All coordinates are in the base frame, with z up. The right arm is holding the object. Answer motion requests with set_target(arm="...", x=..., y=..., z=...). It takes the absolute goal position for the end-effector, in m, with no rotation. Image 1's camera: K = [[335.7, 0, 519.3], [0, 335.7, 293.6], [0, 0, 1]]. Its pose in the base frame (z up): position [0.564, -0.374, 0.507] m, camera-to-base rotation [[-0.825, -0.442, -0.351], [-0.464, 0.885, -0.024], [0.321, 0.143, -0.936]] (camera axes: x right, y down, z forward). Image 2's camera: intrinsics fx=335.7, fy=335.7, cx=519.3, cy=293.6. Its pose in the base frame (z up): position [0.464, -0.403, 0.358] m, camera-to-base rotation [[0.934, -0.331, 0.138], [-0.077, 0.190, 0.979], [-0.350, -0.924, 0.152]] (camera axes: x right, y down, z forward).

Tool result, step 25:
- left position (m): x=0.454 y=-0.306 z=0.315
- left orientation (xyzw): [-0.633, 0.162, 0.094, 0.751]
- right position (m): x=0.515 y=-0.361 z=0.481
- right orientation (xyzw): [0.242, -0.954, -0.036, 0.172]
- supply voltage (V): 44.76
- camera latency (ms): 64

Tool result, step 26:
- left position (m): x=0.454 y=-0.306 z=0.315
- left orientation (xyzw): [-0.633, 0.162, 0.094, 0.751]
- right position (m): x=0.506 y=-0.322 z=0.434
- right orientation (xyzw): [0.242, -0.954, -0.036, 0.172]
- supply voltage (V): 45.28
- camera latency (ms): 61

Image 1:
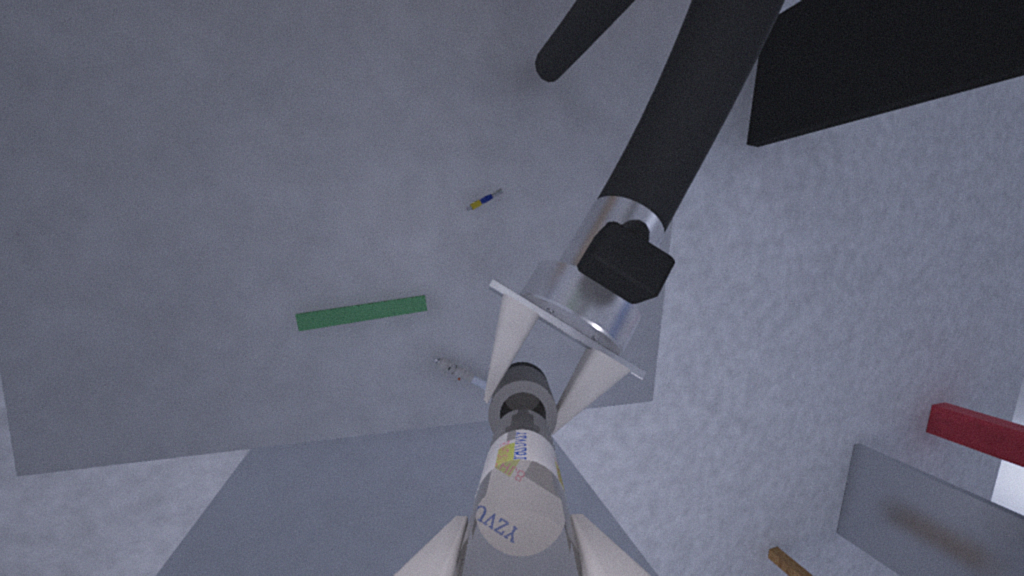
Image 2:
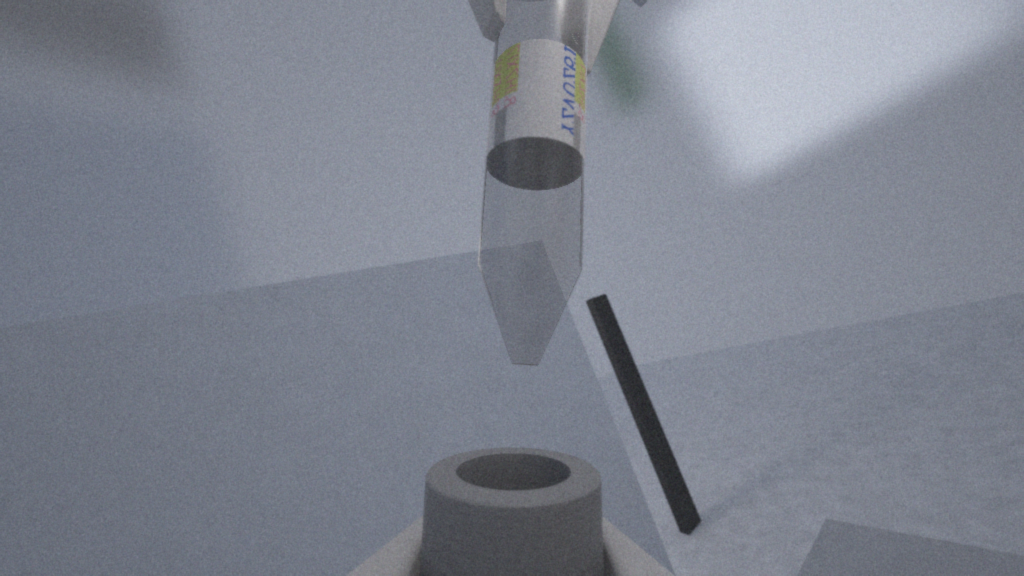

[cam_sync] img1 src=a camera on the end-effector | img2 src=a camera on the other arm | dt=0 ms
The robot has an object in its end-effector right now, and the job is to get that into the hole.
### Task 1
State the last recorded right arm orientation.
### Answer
[0.242, -0.954, -0.036, 0.172]
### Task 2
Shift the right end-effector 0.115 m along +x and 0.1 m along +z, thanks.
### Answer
set_target(arm="right", x=0.621, y=-0.322, z=0.534)
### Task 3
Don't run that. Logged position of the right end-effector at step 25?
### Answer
x=0.515 y=-0.361 z=0.481
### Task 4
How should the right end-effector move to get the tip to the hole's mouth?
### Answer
set_target(arm="right", x=0.495, y=-0.318, z=0.412)
